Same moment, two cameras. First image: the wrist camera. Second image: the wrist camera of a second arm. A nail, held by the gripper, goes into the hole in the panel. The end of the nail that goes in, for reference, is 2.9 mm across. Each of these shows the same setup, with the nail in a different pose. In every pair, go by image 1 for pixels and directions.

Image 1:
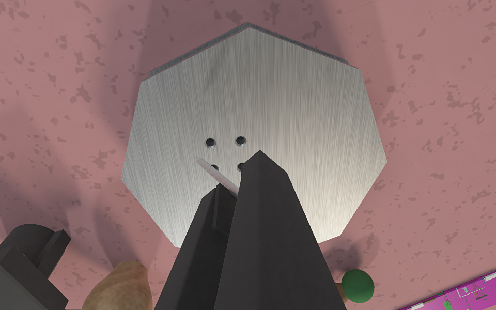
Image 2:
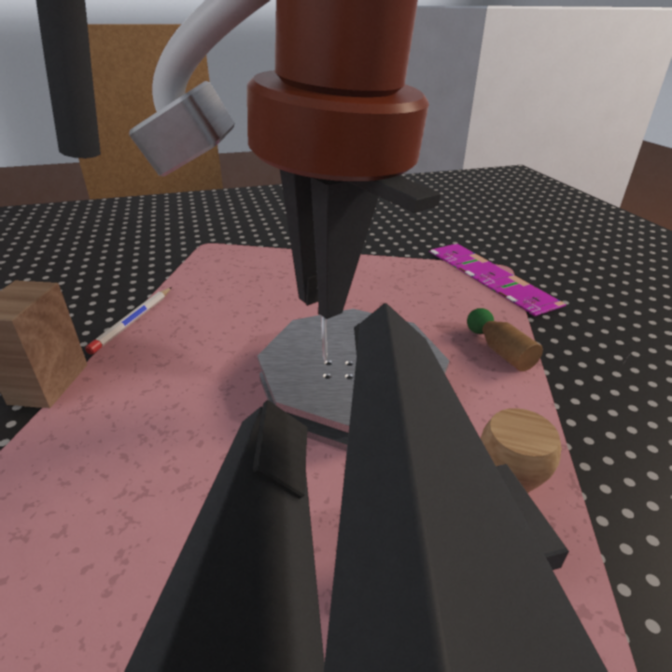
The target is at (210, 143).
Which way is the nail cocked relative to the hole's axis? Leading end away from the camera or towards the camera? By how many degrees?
Away, 12 degrees
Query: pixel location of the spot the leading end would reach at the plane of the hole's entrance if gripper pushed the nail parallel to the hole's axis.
(198, 141)

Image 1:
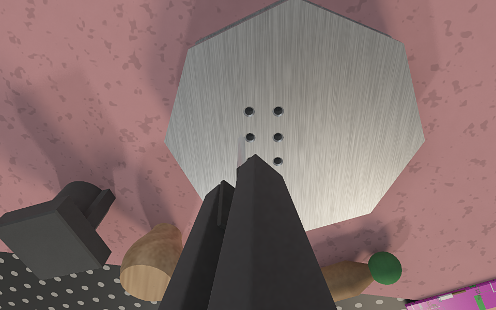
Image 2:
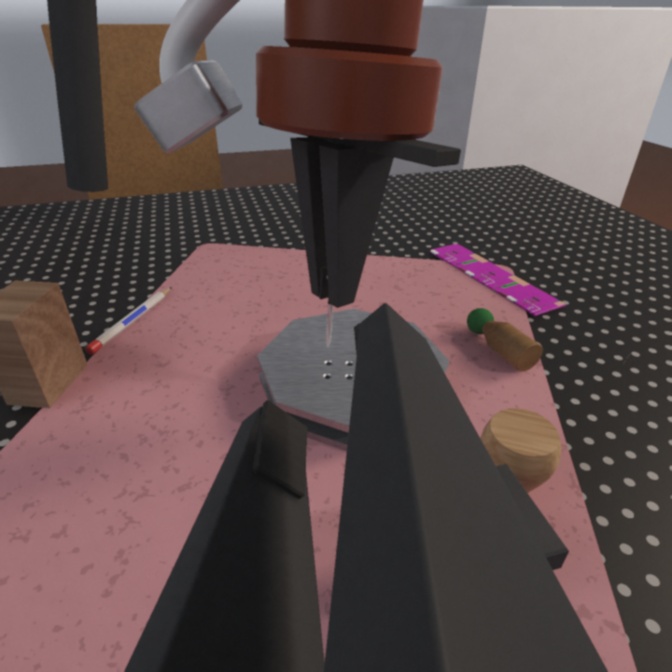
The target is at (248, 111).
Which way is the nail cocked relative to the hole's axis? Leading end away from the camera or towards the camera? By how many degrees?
Towards, 2 degrees
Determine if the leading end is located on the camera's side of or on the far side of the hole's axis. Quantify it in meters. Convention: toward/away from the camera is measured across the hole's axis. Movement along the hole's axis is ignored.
Far side, 0.0006 m
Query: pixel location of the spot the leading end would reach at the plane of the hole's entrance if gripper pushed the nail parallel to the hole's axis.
(245, 112)

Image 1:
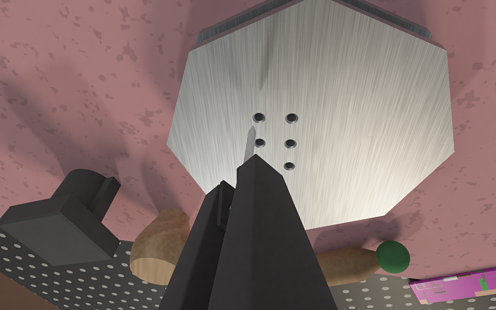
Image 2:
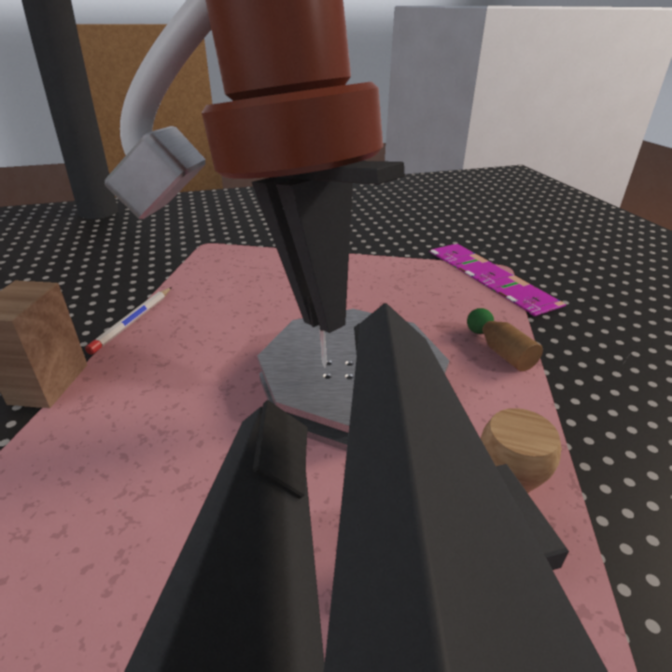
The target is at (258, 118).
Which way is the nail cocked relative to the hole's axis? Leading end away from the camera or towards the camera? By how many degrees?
Away, 3 degrees
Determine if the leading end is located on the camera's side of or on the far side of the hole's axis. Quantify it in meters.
Camera's side, 0.0013 m
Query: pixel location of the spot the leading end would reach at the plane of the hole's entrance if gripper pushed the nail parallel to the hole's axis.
(254, 114)

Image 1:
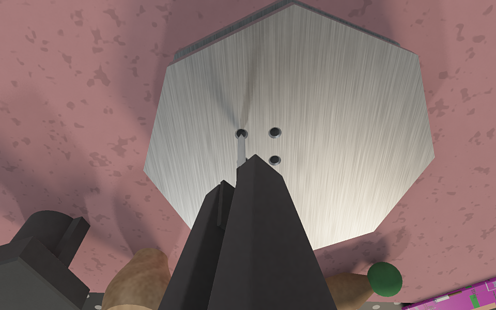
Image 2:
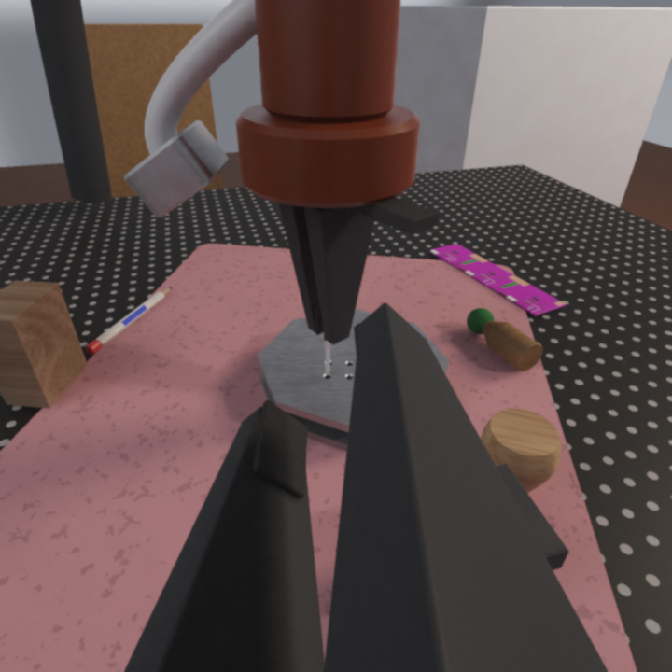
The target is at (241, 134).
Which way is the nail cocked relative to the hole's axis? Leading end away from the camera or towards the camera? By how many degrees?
0 degrees
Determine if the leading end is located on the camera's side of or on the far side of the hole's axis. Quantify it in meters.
0.0000 m
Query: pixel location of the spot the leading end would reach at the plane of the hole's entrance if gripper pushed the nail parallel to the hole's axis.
(241, 134)

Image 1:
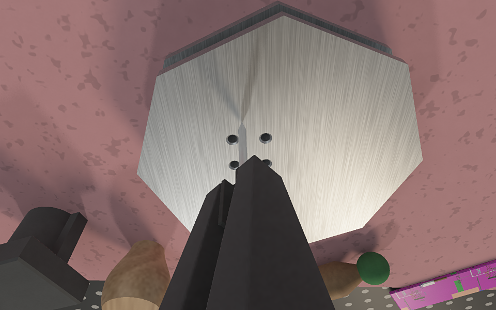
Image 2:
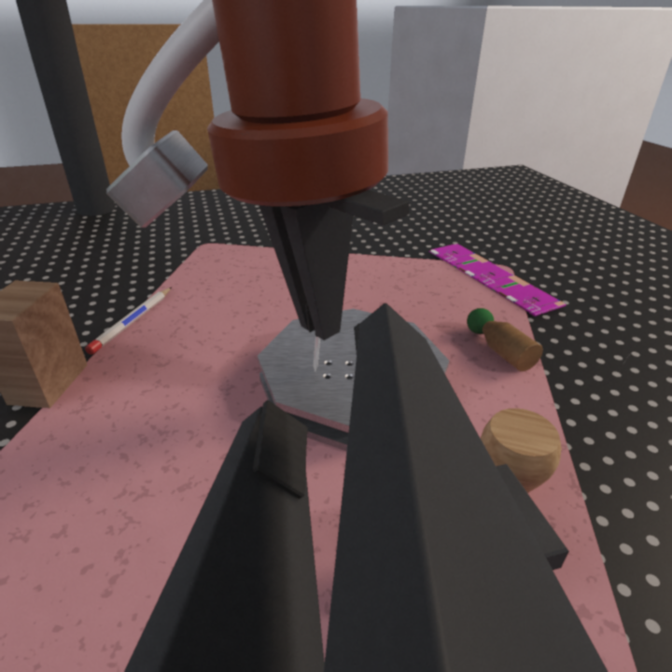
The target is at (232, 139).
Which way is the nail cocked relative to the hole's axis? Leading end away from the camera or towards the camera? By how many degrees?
Towards, 5 degrees
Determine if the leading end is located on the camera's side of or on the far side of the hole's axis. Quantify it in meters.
Camera's side, 0.0080 m
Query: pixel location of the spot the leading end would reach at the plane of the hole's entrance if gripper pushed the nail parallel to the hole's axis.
(241, 122)
